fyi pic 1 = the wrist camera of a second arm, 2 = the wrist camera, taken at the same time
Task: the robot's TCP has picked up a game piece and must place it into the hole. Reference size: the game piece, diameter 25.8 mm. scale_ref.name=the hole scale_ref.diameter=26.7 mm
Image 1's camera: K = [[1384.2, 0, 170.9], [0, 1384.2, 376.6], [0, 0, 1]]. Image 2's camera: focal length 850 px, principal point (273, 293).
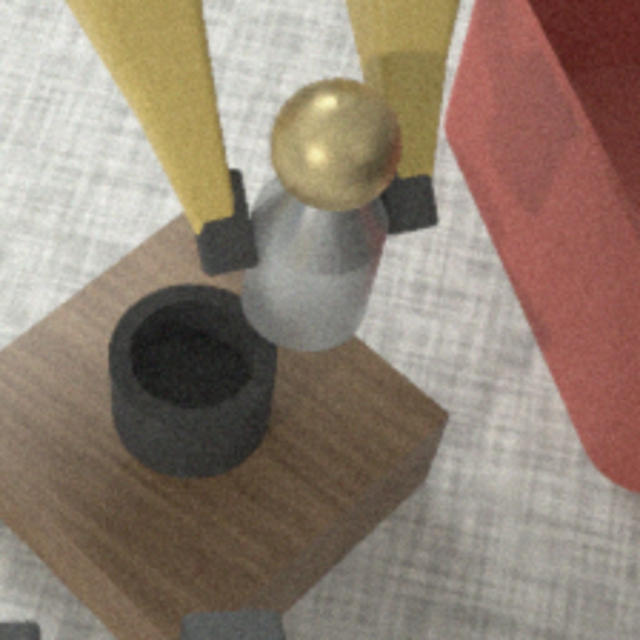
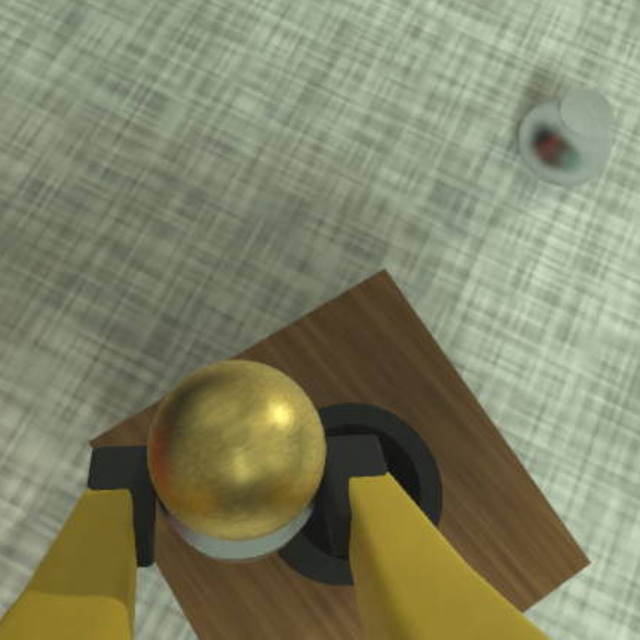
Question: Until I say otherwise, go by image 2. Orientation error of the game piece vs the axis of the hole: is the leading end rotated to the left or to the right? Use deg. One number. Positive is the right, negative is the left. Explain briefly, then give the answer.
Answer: Leading end at (238, 490)
50 mm back along its center line: (236, 446)
If it were straight, that would be at (248, 446)
The difference has a component of 11.6 px to the left
At about 7.83 px/mm, that's 11.6 / 7.83 = 1.5 mm
Its rear end leans asin(1.5 / 50) = 2° that way, so its leading end points to the right
Final answer: 2
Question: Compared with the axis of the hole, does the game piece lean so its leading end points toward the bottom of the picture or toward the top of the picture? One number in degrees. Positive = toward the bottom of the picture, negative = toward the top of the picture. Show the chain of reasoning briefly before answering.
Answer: Leading end at (238, 490)
50 mm back along its center line: (236, 446)
If it were straight, that would be at (248, 446)
The difference has a component of 0.3 px toward the top of the picture
At about 7.86 px/mm, that's 0.3 / 7.86 = 0.0 mm
Its rear end leans asin(0.0 / 50) = 0° that way
Final answer: 0
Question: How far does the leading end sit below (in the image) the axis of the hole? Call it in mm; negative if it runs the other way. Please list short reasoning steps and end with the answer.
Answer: Leading end at (238, 490), hole at (354, 490)
Gap along the axis ≈ 11.6 mm
Pushed straight in, it lands at (237, 496)
Its miss has a component of 6.7 px toward the bottom of the picture
Scale that way ≈ 5.19 px/mm
Offset = 6.7 / 5.19 = 1.3 mm
Final answer: 1.3
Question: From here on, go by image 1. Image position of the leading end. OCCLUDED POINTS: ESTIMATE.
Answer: (303, 299)
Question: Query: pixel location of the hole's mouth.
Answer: (192, 353)
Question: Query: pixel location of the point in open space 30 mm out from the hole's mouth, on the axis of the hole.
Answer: (195, 270)
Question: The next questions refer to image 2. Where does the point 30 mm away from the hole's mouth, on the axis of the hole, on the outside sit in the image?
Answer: (382, 470)
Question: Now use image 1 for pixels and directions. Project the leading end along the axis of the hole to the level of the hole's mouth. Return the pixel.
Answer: (299, 330)
